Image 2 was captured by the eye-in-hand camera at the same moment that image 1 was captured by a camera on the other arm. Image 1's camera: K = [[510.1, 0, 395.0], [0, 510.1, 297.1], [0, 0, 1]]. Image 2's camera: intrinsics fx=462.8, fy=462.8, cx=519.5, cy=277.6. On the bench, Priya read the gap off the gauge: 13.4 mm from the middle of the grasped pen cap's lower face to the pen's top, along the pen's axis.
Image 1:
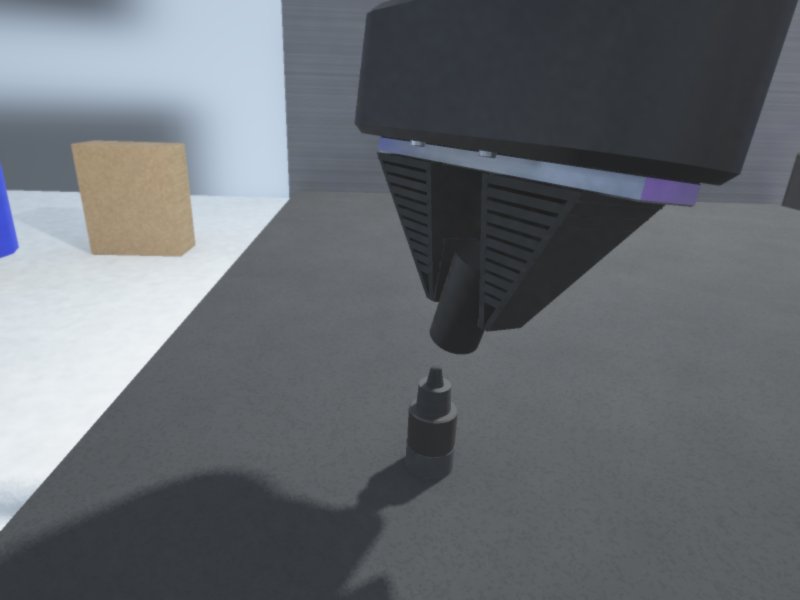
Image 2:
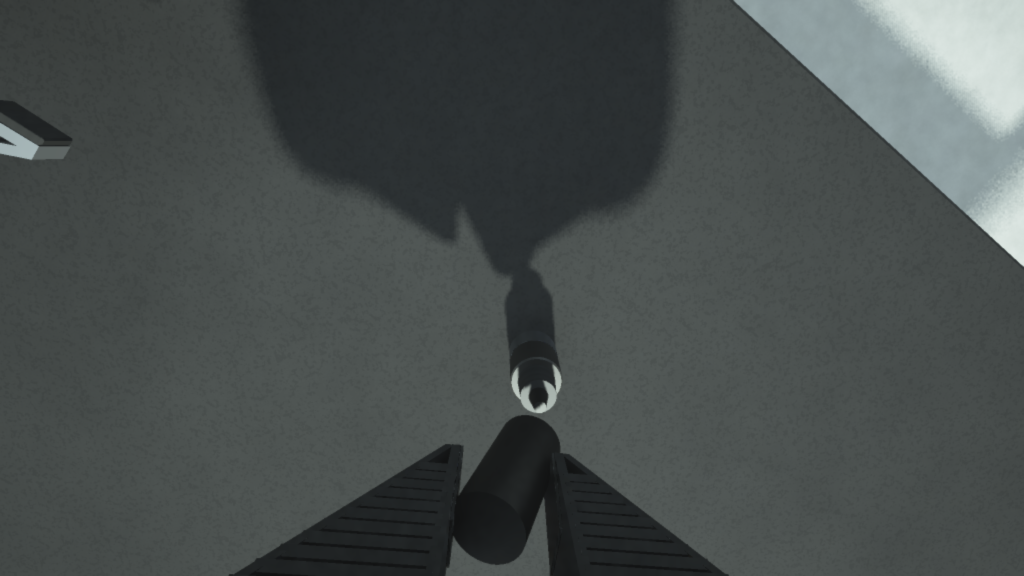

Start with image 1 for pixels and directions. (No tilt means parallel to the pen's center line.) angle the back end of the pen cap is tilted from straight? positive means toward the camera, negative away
+14.9°
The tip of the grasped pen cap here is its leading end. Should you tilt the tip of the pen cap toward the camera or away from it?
toward
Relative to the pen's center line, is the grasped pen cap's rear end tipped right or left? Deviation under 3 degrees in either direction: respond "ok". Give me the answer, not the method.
Right
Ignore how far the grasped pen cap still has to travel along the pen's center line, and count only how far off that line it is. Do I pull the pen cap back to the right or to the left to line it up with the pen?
left
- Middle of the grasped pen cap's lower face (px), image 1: (454, 337)
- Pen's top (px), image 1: (436, 367)
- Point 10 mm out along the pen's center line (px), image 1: (437, 344)
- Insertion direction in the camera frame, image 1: [-0.03, 0.93, 0.36]
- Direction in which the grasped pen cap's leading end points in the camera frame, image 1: [-0.20, 0.78, 0.60]
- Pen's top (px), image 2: (539, 407)
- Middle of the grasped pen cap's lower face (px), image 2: (530, 443)
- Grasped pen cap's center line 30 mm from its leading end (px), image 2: (496, 509)
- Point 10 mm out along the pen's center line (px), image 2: (542, 424)
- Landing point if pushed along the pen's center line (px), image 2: (528, 419)
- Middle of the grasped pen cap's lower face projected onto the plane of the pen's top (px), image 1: (451, 368)
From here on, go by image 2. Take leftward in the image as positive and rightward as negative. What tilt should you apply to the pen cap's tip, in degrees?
18.3°
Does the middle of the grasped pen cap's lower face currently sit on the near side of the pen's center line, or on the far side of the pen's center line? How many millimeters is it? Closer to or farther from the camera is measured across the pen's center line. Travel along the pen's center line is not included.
Far side, 4.0 mm
